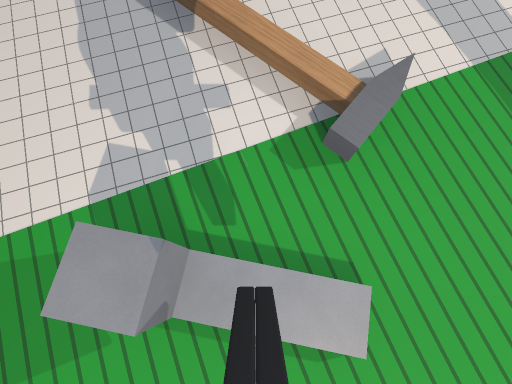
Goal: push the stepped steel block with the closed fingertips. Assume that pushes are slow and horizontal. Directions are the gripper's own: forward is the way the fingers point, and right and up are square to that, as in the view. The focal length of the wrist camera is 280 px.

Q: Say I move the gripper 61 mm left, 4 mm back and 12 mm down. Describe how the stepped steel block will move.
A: It slides, and turns clockwise by about 5° (seen from above).

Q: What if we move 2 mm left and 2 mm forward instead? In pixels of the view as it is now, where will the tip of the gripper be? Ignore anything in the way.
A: [249, 303]

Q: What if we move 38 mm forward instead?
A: [254, 274]

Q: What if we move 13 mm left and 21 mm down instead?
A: [225, 350]

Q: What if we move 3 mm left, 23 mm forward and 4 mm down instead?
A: [248, 291]
